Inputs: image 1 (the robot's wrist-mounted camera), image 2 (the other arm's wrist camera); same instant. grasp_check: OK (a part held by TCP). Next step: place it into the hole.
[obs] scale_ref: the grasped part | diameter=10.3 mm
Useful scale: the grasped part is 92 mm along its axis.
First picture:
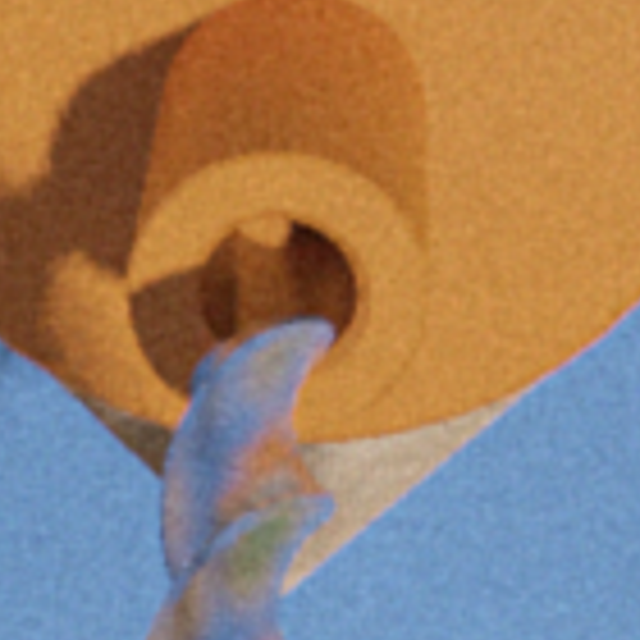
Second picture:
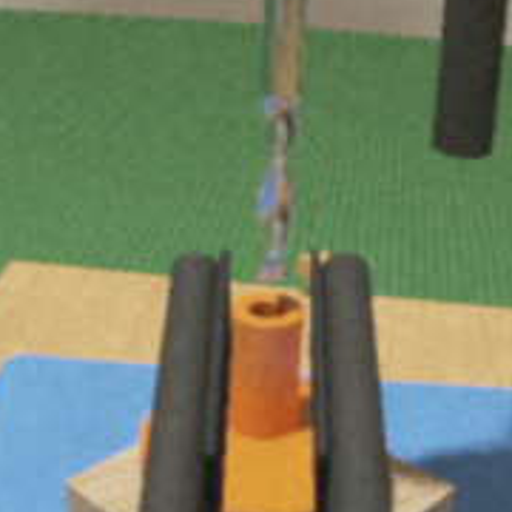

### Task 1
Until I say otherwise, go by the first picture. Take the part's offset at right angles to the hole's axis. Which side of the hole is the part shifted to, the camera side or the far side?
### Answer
The far side, 0.7 mm.

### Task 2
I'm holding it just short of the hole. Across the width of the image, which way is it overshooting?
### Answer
To the left.

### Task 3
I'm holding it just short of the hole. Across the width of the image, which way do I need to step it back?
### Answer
To the right.

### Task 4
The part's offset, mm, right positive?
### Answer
-0.7 mm
